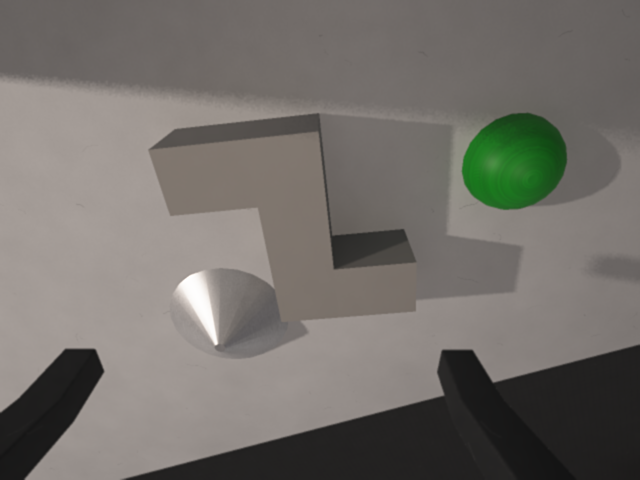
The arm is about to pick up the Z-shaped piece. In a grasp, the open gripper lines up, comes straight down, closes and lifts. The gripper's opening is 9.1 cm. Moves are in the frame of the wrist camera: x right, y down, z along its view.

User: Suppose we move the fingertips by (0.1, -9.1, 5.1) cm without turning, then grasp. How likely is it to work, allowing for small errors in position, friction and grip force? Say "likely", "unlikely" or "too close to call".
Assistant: unlikely

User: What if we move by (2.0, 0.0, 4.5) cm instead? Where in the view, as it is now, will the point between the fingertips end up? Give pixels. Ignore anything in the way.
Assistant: (336, 324)

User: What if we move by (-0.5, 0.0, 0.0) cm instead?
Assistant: (250, 361)

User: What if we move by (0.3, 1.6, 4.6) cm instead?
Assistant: (293, 366)
